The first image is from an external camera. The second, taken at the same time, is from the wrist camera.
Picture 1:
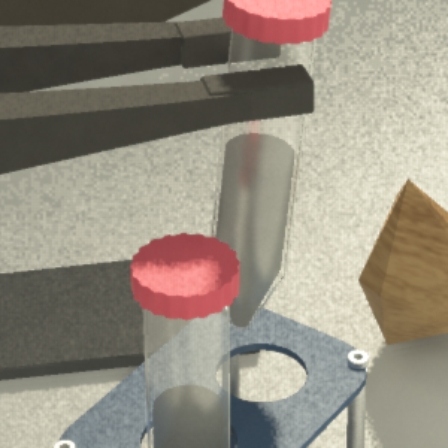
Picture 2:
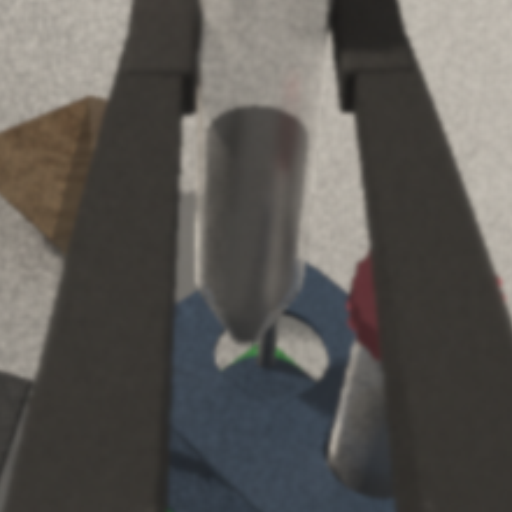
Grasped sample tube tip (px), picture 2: [244, 337]
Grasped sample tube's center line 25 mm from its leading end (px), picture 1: [249, 244]
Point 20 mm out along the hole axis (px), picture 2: [278, 297]
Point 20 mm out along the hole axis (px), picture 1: [261, 310]
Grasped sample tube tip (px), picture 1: [240, 324]
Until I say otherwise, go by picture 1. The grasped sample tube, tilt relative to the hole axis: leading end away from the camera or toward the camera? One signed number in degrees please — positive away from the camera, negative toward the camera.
-1
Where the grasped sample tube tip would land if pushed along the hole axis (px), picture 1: [240, 359]
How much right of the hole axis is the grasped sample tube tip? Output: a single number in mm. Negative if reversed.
-5.6
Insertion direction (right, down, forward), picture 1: [0.01, 0.90, 0.44]
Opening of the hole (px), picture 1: [261, 372]
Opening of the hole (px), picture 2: [271, 352]
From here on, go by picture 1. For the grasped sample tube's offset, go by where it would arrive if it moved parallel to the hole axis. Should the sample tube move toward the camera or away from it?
toward
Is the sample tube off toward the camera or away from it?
away
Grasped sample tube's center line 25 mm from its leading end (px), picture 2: [250, 252]
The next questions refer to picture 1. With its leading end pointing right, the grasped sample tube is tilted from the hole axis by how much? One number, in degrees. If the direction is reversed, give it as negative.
-6
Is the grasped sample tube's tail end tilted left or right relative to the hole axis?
Right
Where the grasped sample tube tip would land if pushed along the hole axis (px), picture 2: [242, 367]
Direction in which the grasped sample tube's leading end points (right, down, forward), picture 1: [-0.09, 0.90, 0.42]
